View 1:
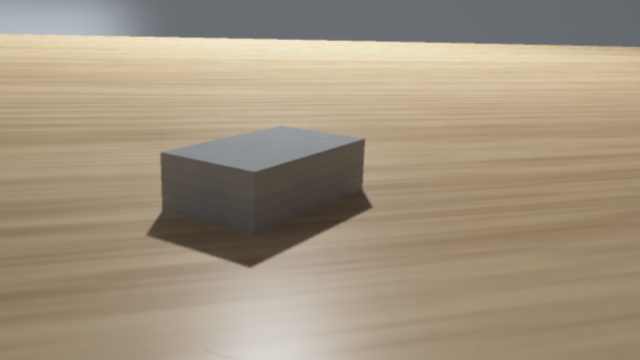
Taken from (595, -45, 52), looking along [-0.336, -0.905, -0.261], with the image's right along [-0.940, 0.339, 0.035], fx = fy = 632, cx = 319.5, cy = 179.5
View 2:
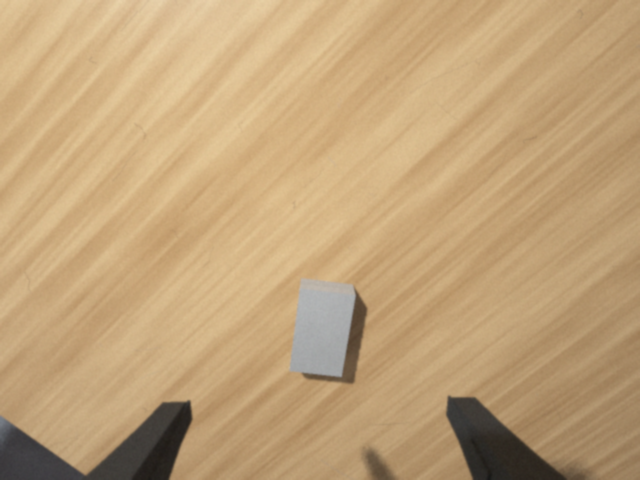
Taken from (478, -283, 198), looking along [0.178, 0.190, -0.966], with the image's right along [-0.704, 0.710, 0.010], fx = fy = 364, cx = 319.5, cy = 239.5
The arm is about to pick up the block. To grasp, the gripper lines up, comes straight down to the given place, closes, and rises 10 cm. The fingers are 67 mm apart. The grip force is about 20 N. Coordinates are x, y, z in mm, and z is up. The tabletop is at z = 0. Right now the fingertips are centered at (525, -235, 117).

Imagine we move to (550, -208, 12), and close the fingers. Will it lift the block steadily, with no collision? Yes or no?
Yes

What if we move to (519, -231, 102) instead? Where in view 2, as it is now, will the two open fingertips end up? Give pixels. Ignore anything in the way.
(231, 370) and (454, 367)

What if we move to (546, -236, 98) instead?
(167, 406) and (375, 403)

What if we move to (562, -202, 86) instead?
(222, 462) and (399, 459)

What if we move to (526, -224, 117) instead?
(219, 435) and (468, 430)

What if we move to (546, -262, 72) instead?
(139, 316) and (316, 314)

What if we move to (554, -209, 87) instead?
(222, 440) and (403, 437)

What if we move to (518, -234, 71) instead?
(243, 314) and (419, 312)

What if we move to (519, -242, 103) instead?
(201, 350) and (430, 346)
